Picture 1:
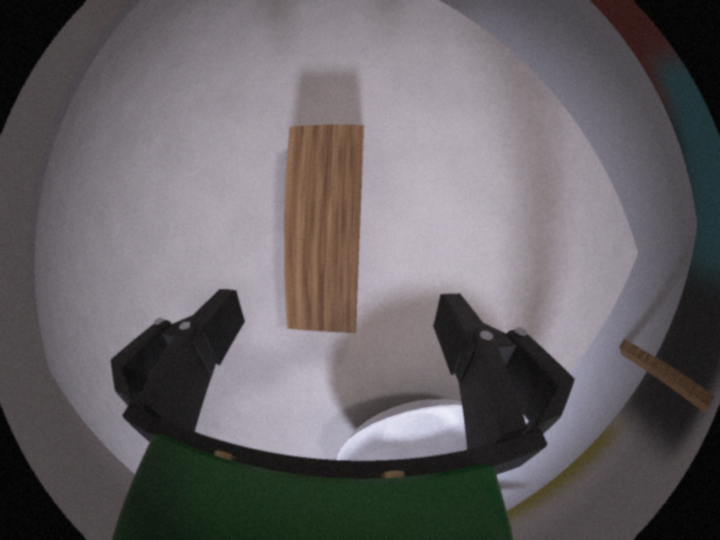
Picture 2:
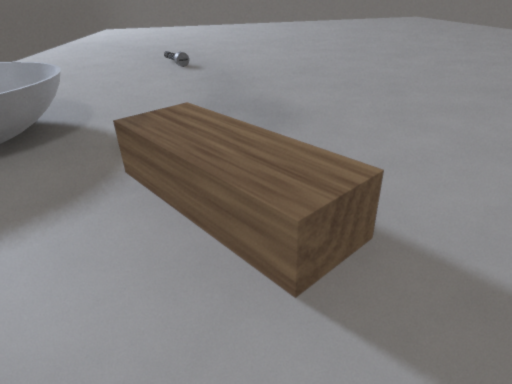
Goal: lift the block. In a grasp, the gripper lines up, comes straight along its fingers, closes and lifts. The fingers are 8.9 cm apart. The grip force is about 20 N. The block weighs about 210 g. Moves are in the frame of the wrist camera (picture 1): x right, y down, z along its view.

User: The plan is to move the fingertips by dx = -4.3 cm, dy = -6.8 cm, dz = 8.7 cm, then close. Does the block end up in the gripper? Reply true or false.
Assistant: false
